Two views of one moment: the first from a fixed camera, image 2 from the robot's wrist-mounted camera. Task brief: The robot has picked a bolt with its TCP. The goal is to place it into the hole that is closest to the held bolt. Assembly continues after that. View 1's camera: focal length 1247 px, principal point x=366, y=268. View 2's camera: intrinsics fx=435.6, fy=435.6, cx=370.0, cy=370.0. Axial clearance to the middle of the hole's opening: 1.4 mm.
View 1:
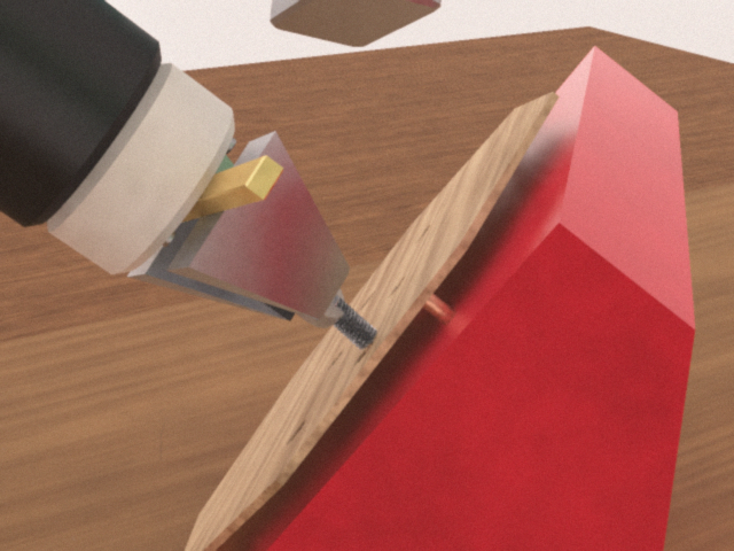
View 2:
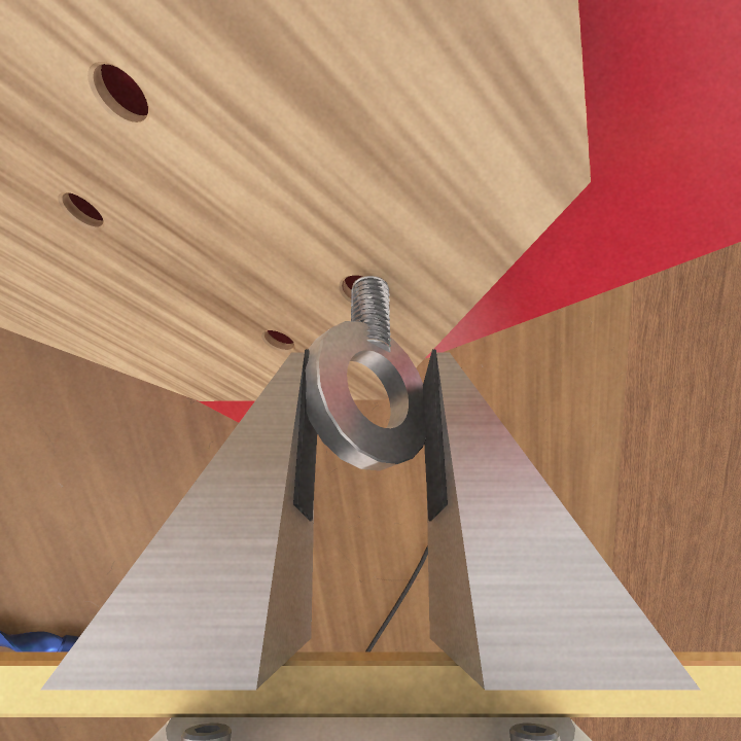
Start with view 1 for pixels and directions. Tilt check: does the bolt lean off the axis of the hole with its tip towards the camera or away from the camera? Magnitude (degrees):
away, 14 degrees

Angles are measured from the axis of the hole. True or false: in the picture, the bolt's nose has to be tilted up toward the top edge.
True

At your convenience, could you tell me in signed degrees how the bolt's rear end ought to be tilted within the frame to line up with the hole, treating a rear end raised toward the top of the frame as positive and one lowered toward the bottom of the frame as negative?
-4°

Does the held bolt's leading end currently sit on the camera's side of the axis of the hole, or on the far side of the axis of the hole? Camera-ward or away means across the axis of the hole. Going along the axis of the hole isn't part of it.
camera's side

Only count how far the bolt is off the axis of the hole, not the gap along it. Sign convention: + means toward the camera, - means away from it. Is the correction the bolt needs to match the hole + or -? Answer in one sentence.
The correction is -.

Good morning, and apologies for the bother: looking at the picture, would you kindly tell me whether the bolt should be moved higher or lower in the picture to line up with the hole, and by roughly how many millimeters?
Lower, by 3.9 mm
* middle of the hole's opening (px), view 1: x=363, y=353
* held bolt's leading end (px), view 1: x=368, y=340
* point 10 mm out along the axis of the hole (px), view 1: x=337, y=332
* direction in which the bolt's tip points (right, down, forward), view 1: [0.71, 0.64, 0.30]
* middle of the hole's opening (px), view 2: x=360, y=291
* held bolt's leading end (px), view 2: x=370, y=287
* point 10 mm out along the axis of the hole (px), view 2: x=347, y=327
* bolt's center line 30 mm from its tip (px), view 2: x=370, y=417
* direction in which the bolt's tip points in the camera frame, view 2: [0.00, -0.85, 0.53]
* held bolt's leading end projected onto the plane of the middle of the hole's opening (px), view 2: x=372, y=283
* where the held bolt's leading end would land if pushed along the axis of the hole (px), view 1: x=372, y=342
